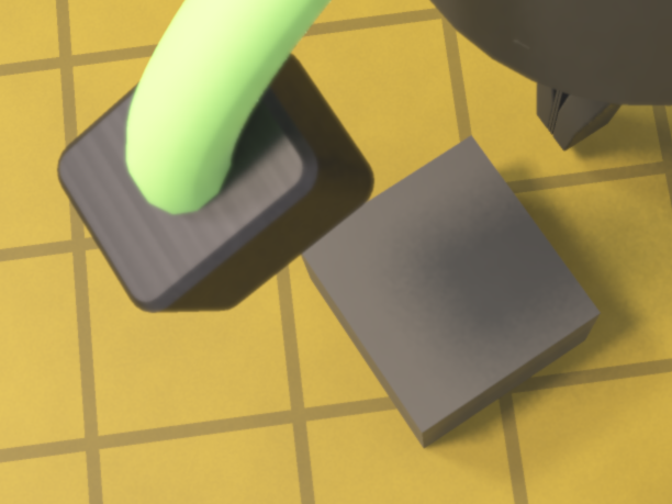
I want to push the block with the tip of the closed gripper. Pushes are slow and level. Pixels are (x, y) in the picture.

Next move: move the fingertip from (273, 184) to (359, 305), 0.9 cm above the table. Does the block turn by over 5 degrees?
Yes.
